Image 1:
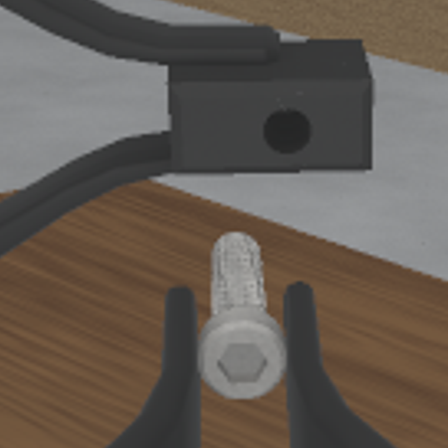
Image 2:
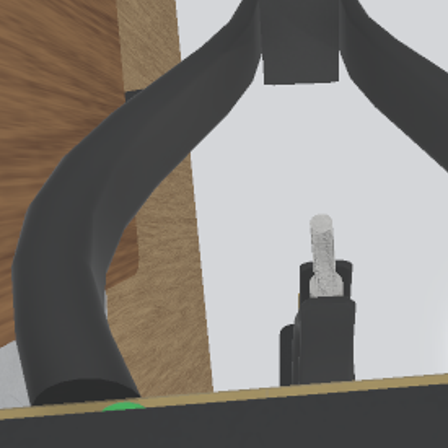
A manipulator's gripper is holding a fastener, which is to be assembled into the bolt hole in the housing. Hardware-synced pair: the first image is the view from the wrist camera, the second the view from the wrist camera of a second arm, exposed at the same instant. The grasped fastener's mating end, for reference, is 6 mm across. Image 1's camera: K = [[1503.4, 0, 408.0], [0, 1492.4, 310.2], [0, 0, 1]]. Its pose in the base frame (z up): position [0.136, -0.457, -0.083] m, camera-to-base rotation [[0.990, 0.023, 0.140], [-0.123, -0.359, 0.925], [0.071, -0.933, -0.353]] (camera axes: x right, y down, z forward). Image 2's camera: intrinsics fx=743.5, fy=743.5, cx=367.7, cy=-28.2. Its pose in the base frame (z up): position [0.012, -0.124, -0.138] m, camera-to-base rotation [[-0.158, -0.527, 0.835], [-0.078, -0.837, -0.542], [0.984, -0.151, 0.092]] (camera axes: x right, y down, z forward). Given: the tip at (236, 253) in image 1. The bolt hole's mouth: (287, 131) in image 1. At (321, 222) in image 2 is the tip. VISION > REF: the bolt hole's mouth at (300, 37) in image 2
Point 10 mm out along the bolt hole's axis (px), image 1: (290, 154)
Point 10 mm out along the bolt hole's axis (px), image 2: (301, 71)
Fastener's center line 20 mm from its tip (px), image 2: (324, 270)
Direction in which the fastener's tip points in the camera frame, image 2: [-0.02, -0.84, -0.54]
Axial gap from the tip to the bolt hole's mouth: 53.5 mm
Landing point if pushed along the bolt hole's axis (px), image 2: (319, 60)
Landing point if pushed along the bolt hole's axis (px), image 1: (231, 108)

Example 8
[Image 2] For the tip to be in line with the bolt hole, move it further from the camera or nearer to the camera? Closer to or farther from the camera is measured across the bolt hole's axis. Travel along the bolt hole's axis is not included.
Further

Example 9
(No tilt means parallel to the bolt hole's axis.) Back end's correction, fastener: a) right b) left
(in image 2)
b

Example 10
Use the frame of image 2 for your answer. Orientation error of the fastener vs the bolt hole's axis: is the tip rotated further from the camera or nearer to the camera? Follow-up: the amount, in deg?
1° nearer
